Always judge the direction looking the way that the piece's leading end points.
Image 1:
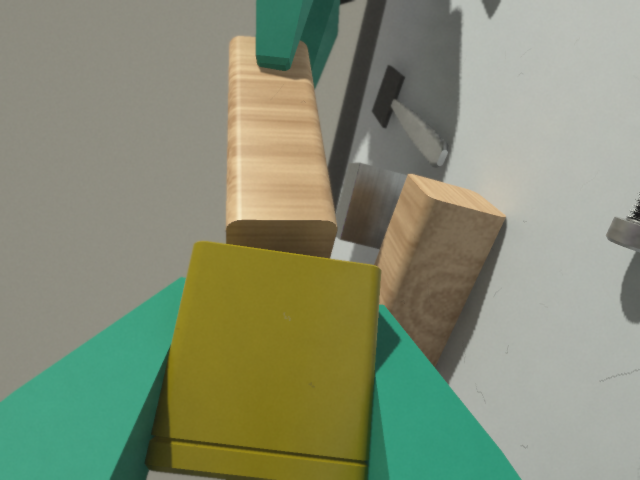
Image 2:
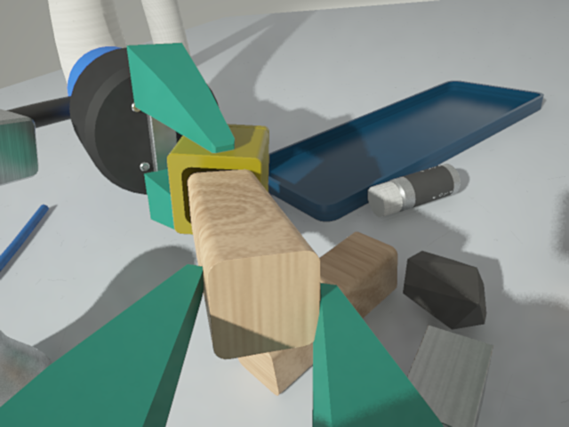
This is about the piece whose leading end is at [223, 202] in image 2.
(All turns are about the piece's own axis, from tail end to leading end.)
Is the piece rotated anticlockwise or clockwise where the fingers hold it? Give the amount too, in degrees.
9° anticlockwise
